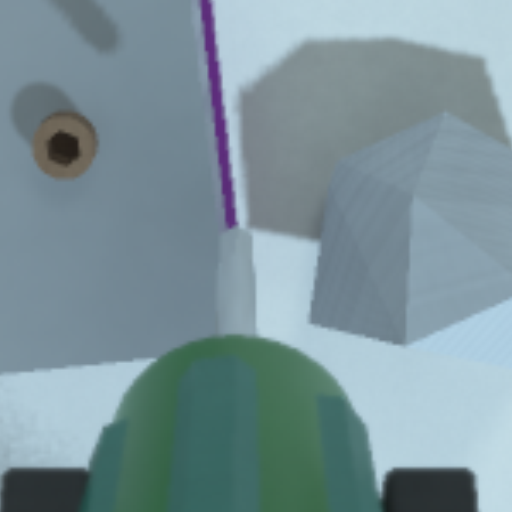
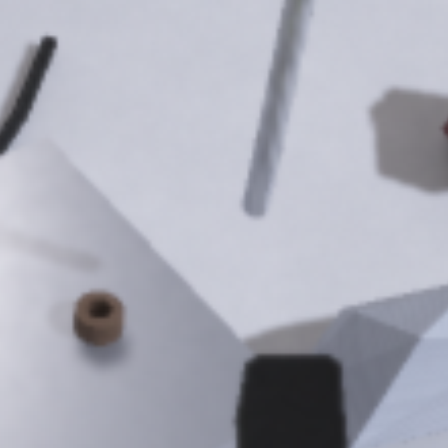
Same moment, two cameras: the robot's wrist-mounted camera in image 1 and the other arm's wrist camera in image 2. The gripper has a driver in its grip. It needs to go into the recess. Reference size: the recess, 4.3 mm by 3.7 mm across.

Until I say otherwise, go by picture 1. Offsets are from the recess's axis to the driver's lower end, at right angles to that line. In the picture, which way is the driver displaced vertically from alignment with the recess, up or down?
Down

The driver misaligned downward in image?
Yes

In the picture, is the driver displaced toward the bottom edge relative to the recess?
Yes

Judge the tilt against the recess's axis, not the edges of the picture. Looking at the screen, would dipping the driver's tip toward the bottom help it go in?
Yes

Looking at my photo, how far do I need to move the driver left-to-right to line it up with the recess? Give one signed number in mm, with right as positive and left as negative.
-20 mm

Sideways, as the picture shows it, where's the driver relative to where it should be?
Too far right

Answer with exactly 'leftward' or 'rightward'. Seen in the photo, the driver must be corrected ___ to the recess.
leftward
